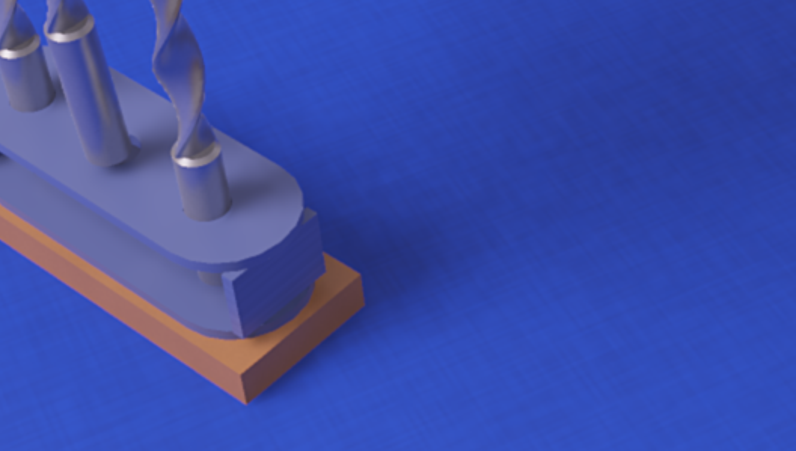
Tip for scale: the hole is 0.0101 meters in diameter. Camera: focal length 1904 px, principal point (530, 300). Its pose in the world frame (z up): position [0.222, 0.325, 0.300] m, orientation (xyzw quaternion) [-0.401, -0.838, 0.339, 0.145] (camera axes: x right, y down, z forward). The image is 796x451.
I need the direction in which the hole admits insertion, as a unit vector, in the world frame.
[0.00, 0.00, -1.00]
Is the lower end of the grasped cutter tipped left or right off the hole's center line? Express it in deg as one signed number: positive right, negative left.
2
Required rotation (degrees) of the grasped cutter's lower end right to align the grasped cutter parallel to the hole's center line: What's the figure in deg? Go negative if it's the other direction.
-2
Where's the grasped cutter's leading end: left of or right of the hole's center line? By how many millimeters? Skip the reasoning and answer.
left, 1.7 mm
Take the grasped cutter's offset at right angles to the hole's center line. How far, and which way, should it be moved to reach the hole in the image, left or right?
1.7 mm right
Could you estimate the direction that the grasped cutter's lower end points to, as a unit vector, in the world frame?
[-0.05, 0.00, -1.00]
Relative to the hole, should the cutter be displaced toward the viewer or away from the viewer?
Away from the viewer
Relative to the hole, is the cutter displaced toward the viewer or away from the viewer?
Toward the viewer
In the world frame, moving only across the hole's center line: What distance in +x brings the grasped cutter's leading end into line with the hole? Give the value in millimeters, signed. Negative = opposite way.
-3.3
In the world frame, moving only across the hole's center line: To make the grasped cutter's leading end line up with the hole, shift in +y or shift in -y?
-y
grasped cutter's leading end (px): (109, 153)
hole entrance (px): (117, 149)
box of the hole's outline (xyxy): [93, 133, 141, 165]
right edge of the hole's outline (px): (140, 143)
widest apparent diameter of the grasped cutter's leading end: 38 px
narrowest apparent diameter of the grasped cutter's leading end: 25 px
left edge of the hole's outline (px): (93, 154)
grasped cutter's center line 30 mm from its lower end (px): (75, 44)
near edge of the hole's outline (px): (121, 164)
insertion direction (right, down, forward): [0.03, 0.68, 0.73]
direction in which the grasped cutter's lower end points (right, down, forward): [0.06, 0.66, 0.75]
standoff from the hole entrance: 2.3 mm
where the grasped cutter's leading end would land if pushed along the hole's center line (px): (111, 161)
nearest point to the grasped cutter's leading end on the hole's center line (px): (115, 141)
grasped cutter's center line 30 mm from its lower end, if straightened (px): (80, 40)
